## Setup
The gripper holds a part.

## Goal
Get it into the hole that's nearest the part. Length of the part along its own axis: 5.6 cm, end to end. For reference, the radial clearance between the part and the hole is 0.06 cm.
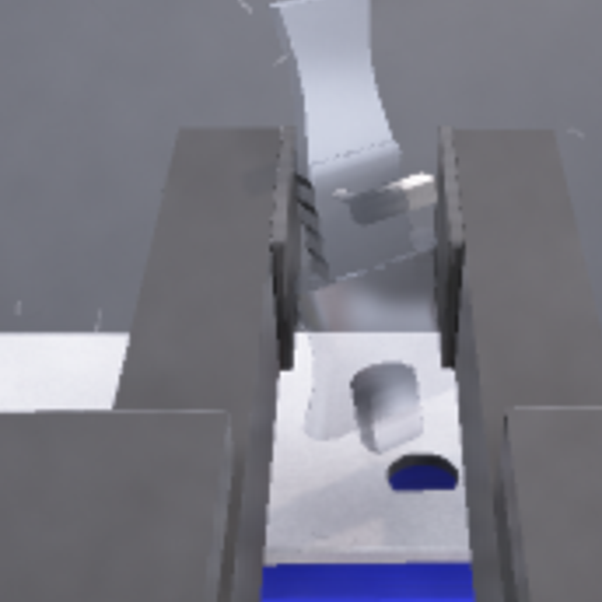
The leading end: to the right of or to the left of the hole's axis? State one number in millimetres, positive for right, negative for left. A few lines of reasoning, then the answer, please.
Leading end at (392, 437), hole at (422, 475)
Gap along the axis ≈ 5.7 mm
Pushed straight in, it lands at (392, 474)
Its miss has a component of 30.3 px left
Scale that way ≈ 7.86 px/mm
Offset = 30.3 / 7.86 = 3.9 mm
So: -3.9
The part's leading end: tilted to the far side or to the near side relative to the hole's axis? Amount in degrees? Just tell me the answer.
near side, 4 degrees
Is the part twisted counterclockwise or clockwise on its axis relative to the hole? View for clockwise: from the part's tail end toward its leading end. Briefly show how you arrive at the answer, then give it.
Across its leading end, its midline runs from (367, 449) to (417, 427)
Matched to the hole, that would run from (364, 441) to (421, 433)
So it's rolled about 28° counterclockwise
So: counterclockwise
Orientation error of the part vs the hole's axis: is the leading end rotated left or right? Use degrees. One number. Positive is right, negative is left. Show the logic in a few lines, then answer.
Leading end at (392, 437)
50 mm back along its center line: (327, 48)
If it were straight, that would be at (397, 51)
The difference has a component of 71.3 px left
At about 9.21 px/mm, that's 71.3 / 9.21 = 7.7 mm
Its tail end leans asin(7.7 / 50) = 9° that way, so its leading end points right
So: 9
